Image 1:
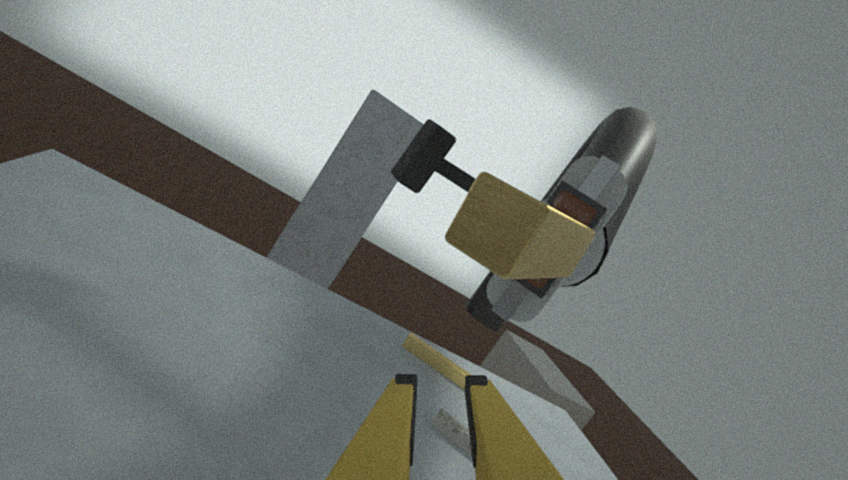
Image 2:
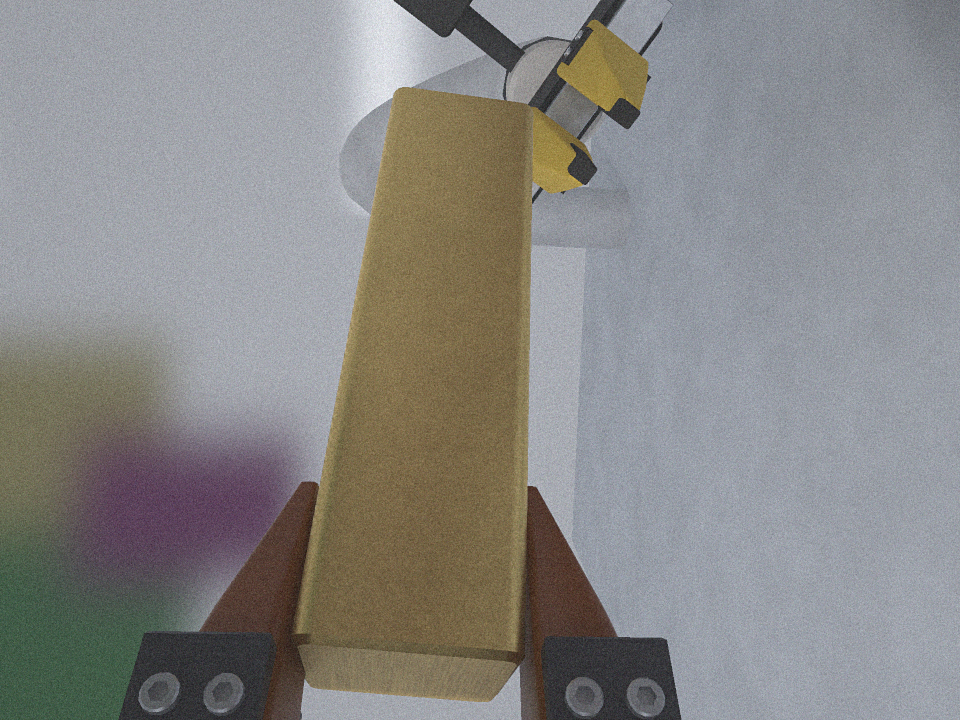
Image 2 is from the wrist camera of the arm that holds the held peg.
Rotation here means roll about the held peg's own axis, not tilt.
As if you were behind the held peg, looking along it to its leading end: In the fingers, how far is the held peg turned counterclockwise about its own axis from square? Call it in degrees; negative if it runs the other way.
-4
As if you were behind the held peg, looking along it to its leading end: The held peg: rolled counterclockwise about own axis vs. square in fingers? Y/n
no
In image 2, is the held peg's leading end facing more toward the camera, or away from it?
away
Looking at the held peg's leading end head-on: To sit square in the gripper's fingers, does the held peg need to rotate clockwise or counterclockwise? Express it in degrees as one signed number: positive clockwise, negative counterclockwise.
+4
